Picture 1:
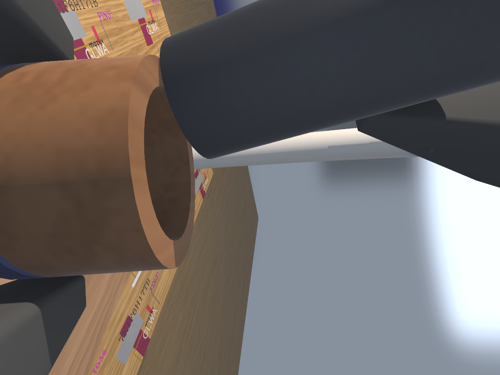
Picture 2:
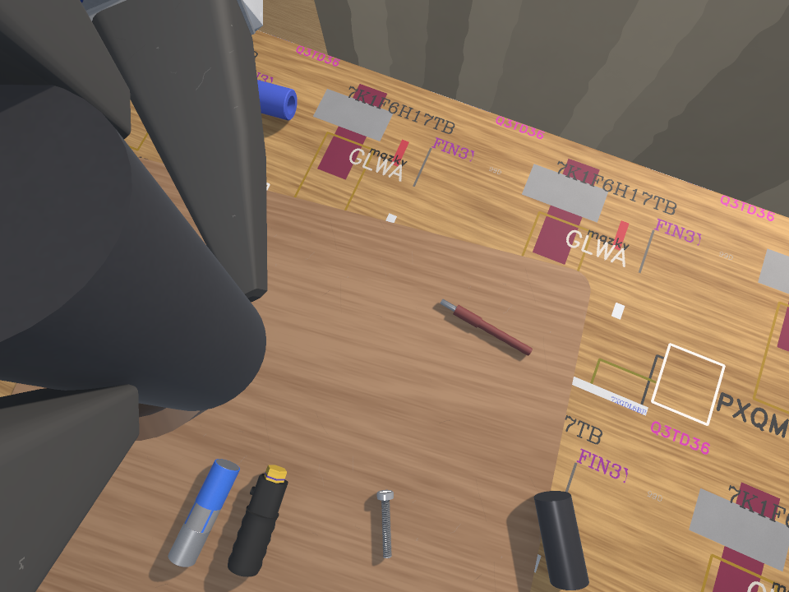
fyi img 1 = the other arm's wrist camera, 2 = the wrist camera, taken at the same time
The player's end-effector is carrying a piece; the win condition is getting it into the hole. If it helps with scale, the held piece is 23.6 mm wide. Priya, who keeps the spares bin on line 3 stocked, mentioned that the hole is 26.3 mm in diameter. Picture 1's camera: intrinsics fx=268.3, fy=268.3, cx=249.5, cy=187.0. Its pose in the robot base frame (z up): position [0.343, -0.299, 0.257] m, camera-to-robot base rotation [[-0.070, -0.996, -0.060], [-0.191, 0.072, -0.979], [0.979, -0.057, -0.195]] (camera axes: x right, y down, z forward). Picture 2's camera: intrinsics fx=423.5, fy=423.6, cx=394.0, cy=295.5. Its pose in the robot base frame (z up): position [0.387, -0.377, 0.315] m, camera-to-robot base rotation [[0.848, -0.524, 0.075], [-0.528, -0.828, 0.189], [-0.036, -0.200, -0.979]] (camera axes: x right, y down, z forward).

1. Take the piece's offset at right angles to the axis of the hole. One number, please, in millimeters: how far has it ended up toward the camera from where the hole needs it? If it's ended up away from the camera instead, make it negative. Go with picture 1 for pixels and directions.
-8.8 mm

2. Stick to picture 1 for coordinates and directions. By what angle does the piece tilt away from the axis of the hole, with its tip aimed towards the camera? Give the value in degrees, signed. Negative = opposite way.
-12

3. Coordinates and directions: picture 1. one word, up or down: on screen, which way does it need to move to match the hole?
down

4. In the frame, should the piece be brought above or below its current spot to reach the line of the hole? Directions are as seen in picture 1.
Below
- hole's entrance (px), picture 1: [173, 165]
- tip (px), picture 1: [195, 101]
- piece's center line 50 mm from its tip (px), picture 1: [486, 4]
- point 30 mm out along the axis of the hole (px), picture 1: [343, 153]
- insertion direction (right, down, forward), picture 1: [-1.00, 0.07, 0.00]
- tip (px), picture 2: [201, 345]
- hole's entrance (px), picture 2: [132, 349]
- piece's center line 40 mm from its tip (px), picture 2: [58, 260]
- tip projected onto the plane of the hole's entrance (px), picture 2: [208, 344]
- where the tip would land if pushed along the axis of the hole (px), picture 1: [177, 102]

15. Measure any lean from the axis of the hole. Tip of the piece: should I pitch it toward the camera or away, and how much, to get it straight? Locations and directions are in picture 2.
Toward, 4°

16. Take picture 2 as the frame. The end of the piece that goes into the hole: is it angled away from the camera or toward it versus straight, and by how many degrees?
Away from the camera, 4°
